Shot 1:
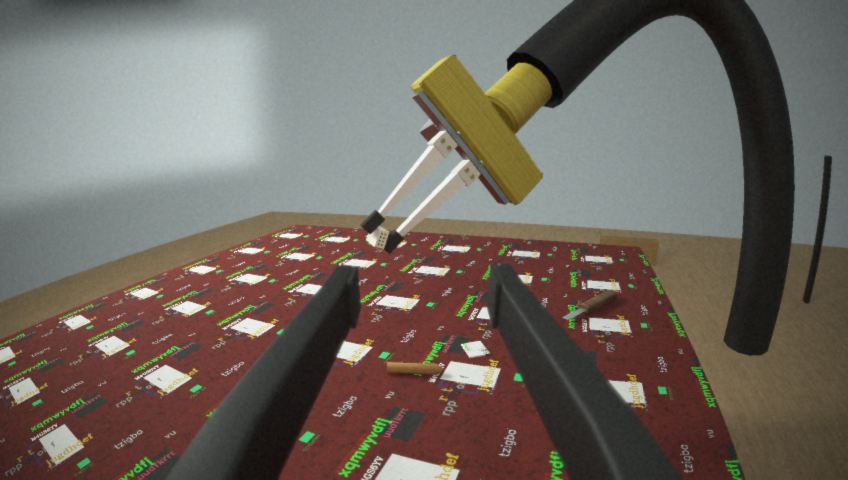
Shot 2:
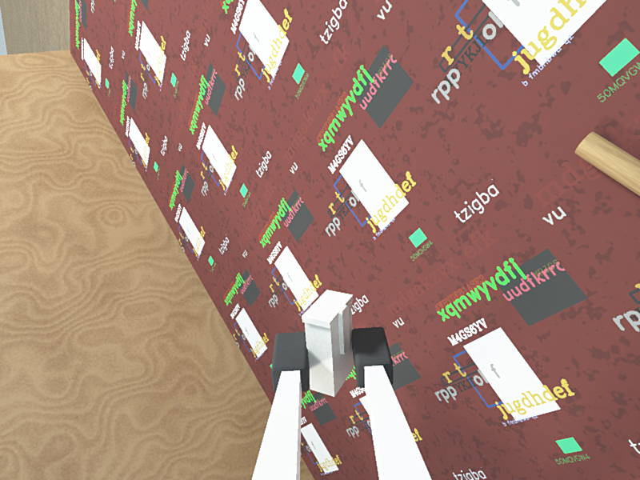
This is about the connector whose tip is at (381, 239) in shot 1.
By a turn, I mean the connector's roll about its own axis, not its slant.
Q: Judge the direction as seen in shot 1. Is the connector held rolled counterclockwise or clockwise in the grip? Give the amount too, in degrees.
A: Counterclockwise, 28°
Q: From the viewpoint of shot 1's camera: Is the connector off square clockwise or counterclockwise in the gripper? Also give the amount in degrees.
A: Counterclockwise, 28°
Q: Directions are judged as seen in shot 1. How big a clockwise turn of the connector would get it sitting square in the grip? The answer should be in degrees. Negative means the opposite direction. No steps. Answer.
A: 28
